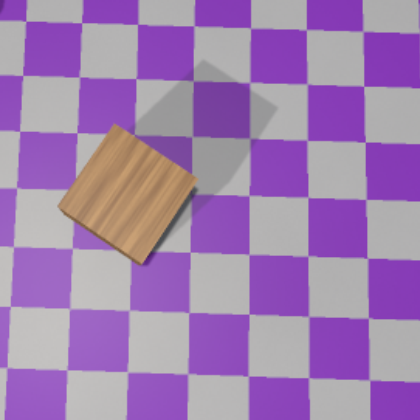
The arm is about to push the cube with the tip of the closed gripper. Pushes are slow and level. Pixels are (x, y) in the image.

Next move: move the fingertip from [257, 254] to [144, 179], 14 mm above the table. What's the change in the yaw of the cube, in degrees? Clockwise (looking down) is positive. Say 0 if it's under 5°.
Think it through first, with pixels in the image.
In the image, it goes mostly left.
The center of mass is at [127, 198].
The push's line passes above the center of mass.
Pushing left, above the center of mass, turns it counterclockwise.
Answer: -48
